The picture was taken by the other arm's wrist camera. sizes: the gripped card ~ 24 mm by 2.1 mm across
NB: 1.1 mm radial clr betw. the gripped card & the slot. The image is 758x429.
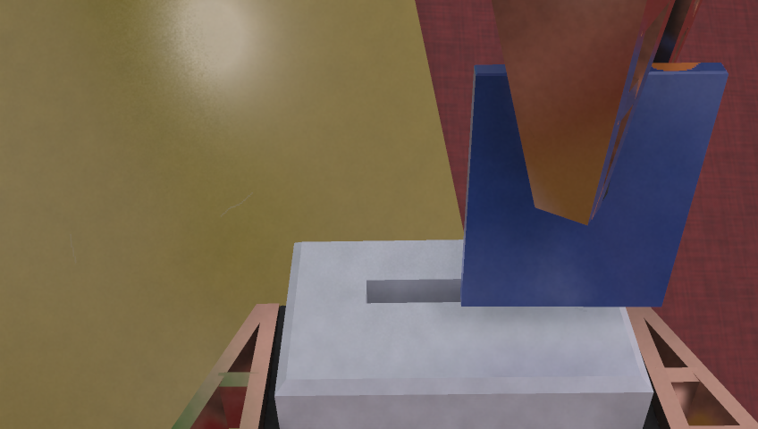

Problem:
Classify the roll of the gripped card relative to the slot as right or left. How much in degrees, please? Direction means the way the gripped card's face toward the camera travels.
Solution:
1° left
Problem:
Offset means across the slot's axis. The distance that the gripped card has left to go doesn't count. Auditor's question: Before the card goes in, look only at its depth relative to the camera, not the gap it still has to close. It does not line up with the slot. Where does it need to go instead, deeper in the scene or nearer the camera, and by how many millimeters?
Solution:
Deeper in the scene, 5 mm
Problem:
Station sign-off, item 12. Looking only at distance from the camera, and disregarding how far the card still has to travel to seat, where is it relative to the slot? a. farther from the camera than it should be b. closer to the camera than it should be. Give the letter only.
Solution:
b
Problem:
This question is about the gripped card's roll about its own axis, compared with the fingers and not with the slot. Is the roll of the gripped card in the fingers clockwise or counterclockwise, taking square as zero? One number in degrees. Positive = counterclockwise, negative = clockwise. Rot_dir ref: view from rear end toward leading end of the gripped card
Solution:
31
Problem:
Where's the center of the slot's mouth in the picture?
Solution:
(464, 290)
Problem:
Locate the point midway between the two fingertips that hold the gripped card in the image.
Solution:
(590, 173)
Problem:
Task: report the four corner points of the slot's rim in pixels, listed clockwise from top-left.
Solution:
(366, 280), (559, 277), (565, 300), (366, 303)
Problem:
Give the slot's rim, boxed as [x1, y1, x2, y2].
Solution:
[366, 277, 565, 303]
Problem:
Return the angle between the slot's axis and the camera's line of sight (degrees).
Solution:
45
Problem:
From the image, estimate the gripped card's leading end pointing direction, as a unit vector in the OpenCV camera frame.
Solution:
[0.02, 0.78, 0.63]
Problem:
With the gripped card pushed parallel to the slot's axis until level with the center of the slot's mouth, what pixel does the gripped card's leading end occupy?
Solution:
(554, 332)
